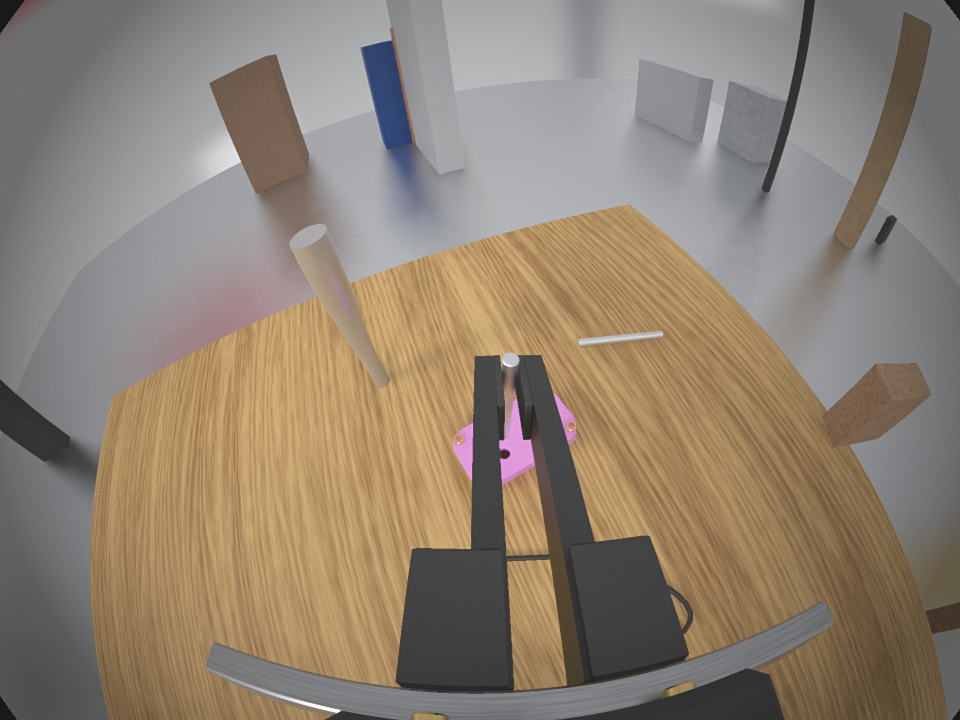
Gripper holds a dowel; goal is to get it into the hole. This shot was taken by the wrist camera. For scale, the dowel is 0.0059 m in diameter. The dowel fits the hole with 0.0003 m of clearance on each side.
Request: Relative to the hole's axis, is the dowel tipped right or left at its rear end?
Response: right
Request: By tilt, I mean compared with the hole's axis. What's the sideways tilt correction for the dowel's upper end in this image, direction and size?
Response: Left, 5°
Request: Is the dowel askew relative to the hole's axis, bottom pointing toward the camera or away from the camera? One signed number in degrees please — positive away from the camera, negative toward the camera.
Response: 3
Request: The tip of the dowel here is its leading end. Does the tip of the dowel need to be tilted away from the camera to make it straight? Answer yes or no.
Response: no
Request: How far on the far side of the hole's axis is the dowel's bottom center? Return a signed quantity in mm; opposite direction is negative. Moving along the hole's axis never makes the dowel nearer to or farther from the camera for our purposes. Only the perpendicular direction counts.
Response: 0.8
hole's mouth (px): [504, 452]
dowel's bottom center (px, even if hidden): [502, 434]
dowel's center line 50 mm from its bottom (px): [508, 382]
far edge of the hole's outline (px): [503, 447]
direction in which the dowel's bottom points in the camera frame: [0.00, 0.55, 0.83]
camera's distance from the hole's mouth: 19.9 cm
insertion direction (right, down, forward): [0.09, 0.58, 0.81]
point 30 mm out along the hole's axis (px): [501, 429]
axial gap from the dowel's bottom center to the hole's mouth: 21.6 mm
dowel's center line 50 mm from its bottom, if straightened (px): [496, 378]
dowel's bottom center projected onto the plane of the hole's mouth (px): [504, 451]
